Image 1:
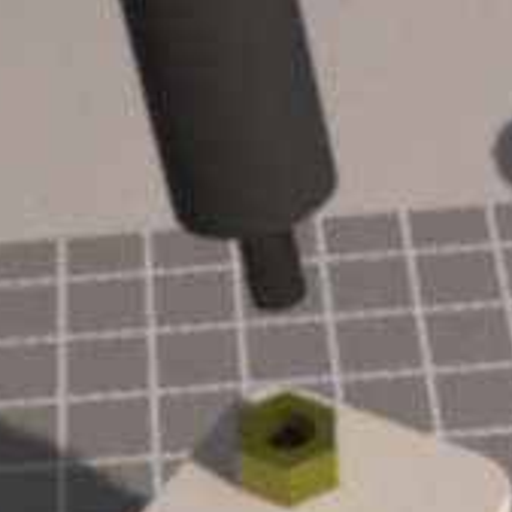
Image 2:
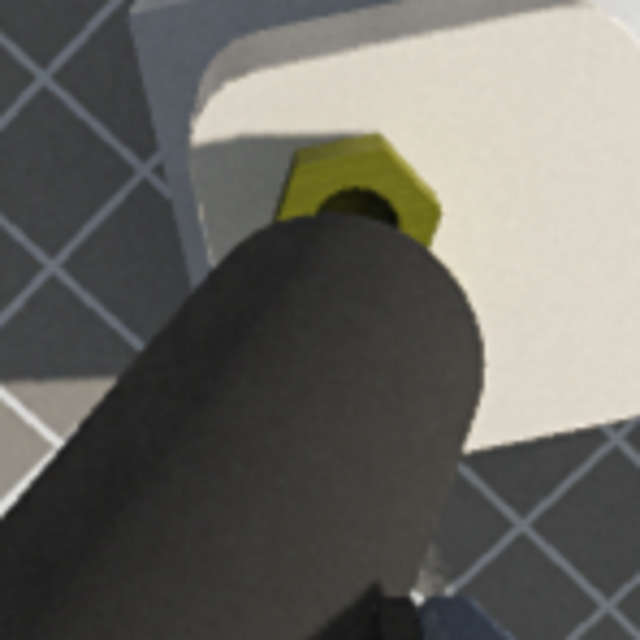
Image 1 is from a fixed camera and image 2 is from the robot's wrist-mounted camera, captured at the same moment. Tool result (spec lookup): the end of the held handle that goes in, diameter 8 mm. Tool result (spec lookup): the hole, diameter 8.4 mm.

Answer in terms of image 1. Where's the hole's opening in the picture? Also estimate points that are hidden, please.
(286, 429)
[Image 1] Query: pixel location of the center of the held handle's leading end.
(279, 297)
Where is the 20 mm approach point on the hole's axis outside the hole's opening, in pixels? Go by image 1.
(280, 323)
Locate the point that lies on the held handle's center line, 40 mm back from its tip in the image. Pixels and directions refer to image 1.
(216, 29)
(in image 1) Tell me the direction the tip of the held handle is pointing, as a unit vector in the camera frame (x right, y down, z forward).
[0.21, 0.74, 0.63]
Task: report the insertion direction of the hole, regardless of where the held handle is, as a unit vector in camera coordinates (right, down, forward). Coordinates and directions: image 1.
[0.05, 0.66, 0.75]
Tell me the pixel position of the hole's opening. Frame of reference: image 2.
(356, 230)
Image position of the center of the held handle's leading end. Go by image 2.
(369, 300)
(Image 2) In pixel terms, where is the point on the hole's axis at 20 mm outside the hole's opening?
(366, 286)
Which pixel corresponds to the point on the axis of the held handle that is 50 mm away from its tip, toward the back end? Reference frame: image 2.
(232, 535)
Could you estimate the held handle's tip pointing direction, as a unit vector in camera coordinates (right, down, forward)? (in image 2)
[0.20, -0.34, 0.92]
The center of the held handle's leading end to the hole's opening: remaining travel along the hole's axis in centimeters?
2.46 cm
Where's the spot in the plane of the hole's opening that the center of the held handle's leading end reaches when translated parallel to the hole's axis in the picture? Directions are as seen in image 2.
(356, 229)
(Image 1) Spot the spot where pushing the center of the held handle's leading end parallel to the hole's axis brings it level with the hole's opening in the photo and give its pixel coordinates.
(286, 429)
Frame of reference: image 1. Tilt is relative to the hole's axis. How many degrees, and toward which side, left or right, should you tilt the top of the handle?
9 degrees, right
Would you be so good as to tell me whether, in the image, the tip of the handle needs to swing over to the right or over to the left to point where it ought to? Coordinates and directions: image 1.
It needs to swing 9° over to the left.
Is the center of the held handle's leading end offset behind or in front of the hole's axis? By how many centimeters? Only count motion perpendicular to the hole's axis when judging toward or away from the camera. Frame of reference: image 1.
Behind, 0.01 cm
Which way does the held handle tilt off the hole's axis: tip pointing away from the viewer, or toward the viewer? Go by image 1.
Toward
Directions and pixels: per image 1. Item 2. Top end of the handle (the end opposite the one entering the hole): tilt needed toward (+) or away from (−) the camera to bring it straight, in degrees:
8°
